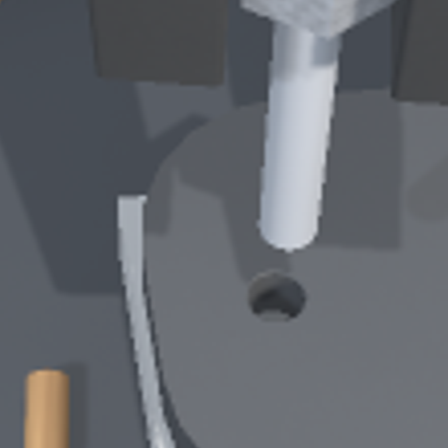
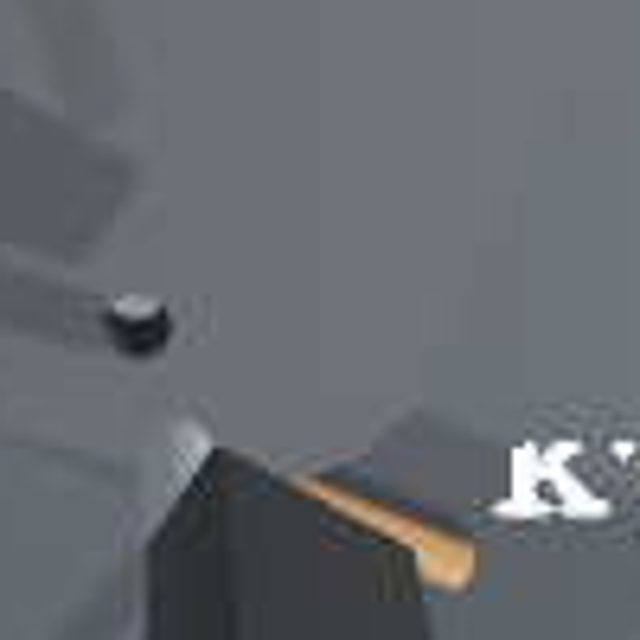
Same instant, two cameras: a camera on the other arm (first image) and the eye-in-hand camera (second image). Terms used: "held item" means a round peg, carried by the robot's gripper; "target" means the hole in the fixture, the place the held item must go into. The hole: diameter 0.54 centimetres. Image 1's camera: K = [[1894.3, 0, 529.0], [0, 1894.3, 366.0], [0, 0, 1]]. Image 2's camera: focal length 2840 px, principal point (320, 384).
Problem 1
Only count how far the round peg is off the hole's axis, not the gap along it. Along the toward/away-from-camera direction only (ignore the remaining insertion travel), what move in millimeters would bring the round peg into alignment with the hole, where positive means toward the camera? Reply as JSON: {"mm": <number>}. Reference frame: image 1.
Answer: {"mm": -3}
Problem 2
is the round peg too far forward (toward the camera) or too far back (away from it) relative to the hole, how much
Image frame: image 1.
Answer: too far forward, 3 mm
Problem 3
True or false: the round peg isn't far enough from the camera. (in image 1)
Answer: True
